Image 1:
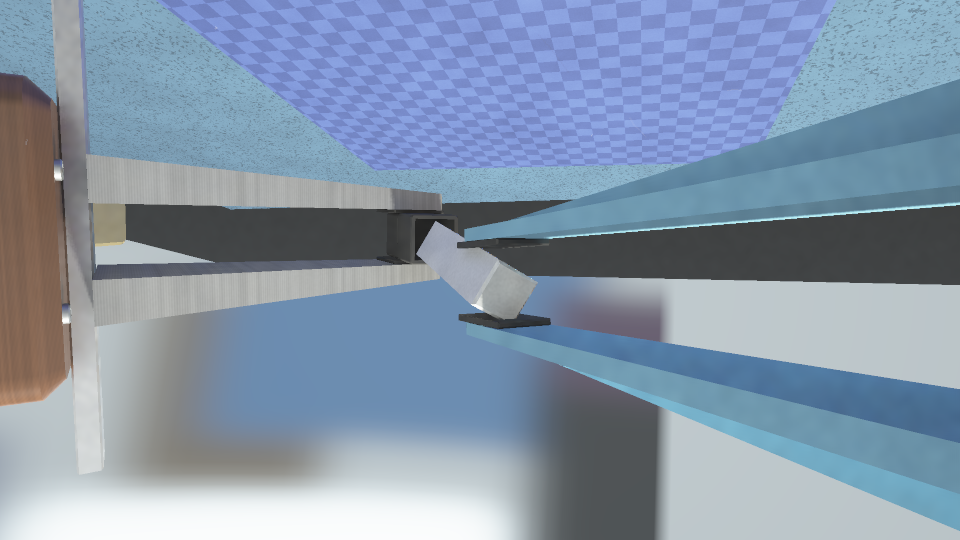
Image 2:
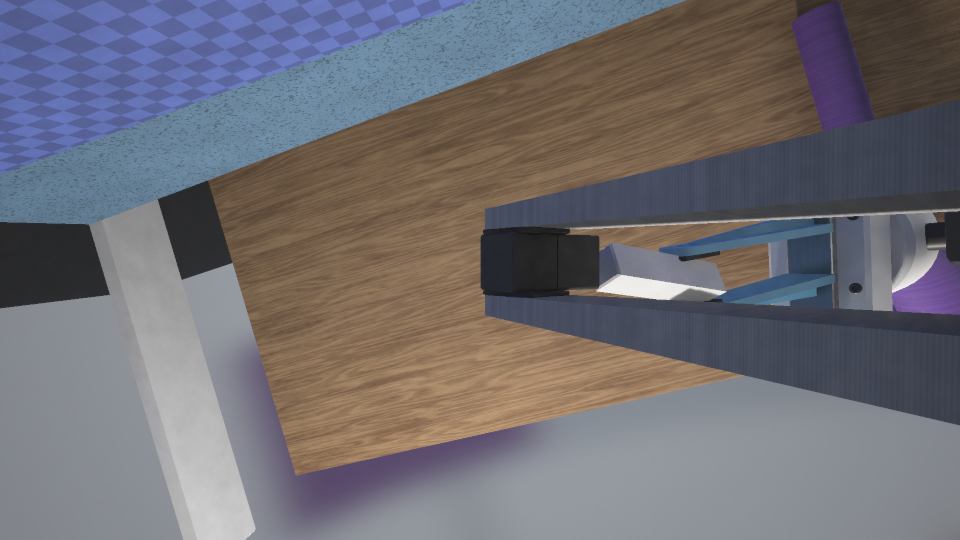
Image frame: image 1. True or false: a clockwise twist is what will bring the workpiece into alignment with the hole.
False
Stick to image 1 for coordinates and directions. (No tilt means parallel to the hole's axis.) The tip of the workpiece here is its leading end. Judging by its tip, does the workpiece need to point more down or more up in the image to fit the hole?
down
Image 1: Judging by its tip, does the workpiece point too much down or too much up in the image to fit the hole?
up
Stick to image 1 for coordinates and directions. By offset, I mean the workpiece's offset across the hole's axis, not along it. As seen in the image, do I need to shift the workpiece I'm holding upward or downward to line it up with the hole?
upward
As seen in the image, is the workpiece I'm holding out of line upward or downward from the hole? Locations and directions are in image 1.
downward
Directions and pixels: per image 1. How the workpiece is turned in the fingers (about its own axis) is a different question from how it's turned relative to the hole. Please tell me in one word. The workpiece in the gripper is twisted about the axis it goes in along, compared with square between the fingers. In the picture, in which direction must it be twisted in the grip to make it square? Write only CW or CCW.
CCW
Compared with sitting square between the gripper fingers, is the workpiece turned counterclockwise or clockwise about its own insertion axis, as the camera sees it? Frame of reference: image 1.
Clockwise
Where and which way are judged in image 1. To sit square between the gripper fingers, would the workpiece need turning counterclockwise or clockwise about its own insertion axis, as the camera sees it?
Counterclockwise
